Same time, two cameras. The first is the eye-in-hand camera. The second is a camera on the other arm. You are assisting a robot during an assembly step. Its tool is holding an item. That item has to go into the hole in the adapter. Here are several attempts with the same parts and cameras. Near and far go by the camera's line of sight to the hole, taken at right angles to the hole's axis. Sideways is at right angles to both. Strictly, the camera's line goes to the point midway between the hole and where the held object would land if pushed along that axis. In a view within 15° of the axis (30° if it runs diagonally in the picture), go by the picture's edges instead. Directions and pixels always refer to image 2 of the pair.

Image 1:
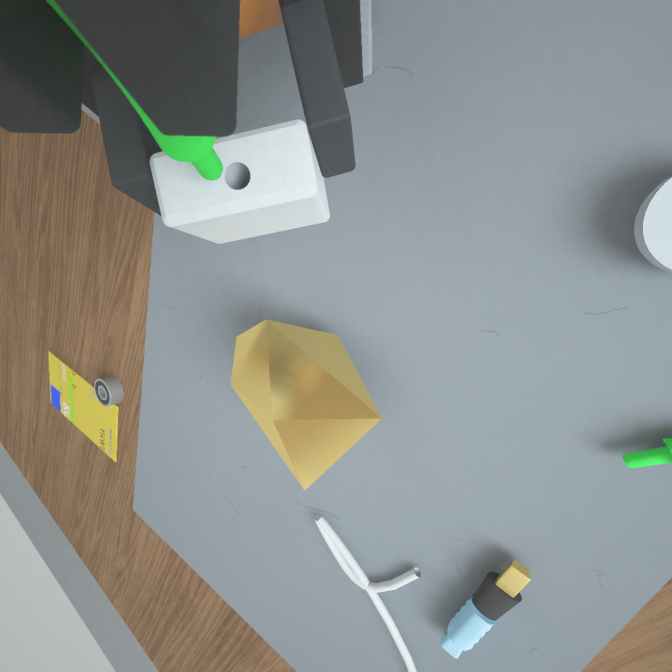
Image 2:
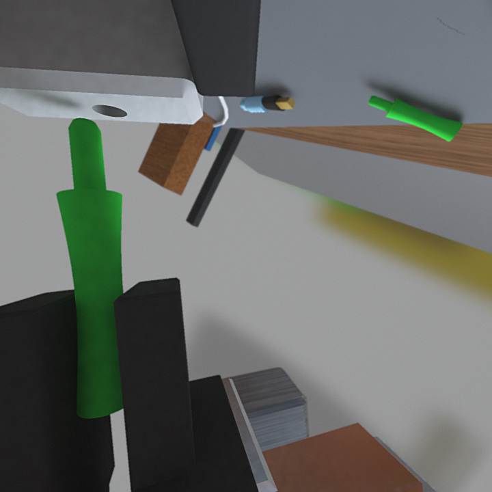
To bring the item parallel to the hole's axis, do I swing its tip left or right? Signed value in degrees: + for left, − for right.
-2.4
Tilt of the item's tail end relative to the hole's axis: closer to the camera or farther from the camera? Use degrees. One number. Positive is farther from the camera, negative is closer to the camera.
-9.7
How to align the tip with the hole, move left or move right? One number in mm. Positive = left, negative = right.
-4.1

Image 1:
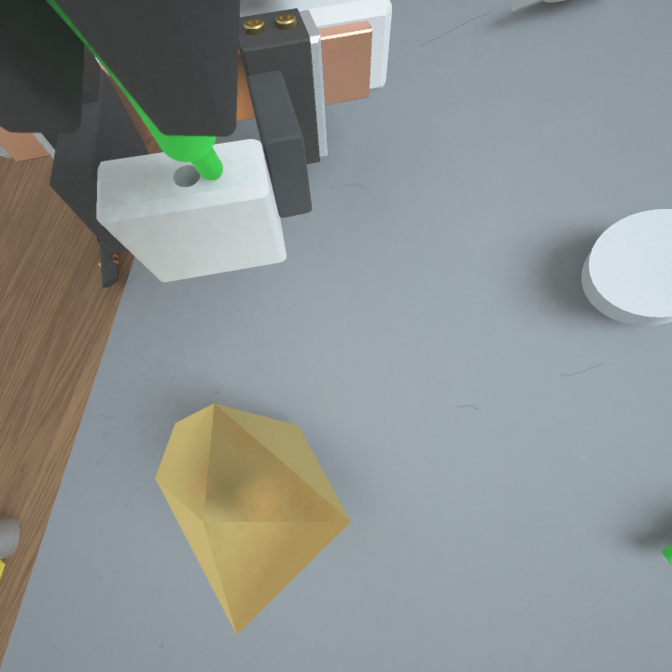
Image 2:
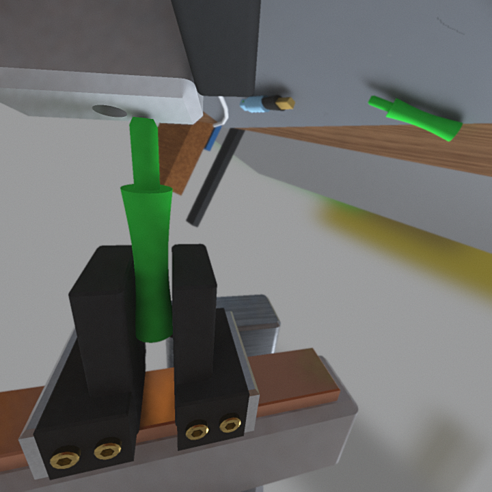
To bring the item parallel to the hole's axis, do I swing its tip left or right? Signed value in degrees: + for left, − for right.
-2.9
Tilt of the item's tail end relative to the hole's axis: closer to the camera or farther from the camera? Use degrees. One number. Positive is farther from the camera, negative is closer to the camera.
15.8
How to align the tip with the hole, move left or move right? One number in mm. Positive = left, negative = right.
5.6
